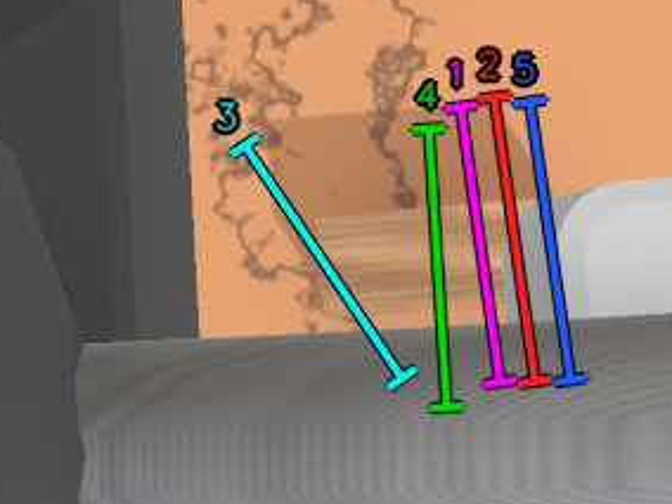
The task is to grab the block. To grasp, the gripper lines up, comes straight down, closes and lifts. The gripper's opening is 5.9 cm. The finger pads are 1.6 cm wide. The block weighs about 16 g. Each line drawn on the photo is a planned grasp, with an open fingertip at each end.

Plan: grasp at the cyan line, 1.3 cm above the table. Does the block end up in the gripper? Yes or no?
No
